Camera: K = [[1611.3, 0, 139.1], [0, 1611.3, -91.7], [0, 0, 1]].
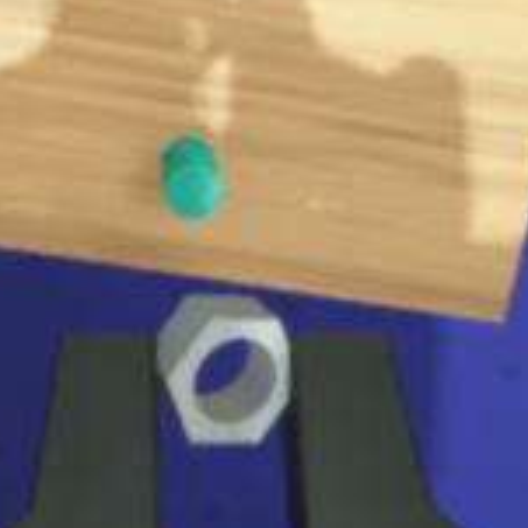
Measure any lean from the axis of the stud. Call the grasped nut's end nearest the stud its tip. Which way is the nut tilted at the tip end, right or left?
Left
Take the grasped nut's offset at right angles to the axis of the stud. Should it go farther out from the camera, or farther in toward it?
Farther out from the camera, 3 mm.
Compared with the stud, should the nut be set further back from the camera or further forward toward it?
Further back
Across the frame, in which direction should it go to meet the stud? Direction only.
right
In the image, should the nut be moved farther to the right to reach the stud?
Yes
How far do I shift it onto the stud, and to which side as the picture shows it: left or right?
1 mm to the right
